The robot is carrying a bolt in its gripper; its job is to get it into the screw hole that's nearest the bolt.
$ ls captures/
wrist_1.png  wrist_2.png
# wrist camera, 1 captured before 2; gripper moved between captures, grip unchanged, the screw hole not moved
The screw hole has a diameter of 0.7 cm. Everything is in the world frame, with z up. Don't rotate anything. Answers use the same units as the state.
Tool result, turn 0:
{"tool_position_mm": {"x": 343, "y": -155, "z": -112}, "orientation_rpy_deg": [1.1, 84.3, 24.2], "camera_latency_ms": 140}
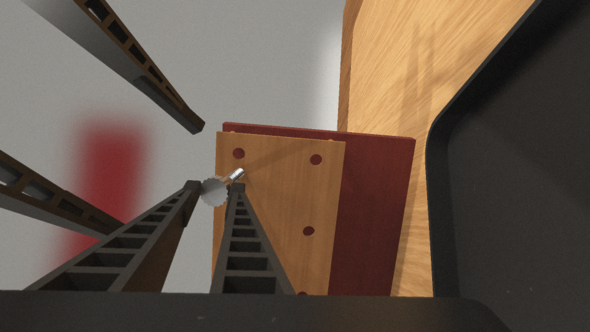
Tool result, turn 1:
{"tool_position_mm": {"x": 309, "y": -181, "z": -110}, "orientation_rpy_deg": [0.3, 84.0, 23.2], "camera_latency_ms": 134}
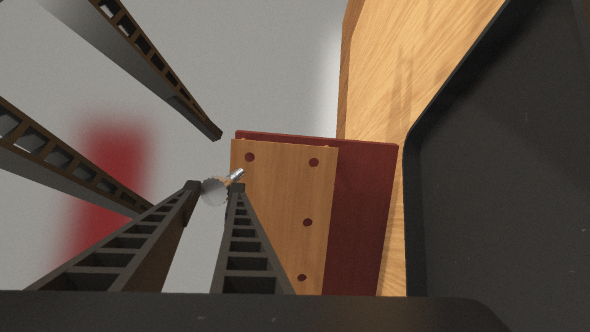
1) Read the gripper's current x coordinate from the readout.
309
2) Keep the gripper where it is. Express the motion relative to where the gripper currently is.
{"x": 0, "y": 0, "z": 0}
